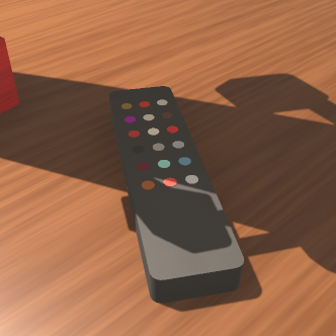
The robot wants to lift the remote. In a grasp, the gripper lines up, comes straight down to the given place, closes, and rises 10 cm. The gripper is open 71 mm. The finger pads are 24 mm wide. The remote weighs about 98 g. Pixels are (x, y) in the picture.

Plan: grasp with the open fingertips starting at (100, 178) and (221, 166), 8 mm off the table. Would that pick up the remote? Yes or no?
Yes
